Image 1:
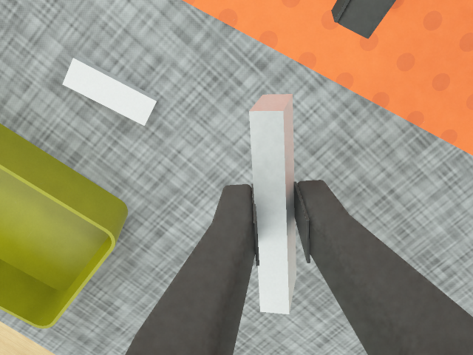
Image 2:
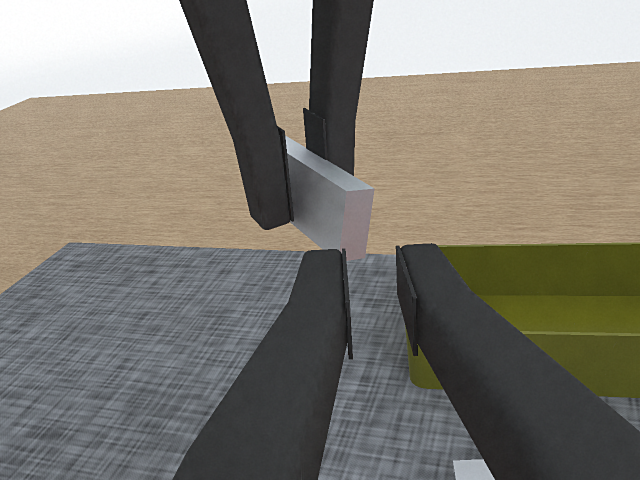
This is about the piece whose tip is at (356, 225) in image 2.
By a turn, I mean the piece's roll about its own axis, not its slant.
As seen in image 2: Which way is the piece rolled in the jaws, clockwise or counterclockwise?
Clockwise

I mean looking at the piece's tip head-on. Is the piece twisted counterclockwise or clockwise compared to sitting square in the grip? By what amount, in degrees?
Clockwise, 12°

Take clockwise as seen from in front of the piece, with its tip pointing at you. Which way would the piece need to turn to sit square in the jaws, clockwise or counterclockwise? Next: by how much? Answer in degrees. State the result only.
Counterclockwise, 12°
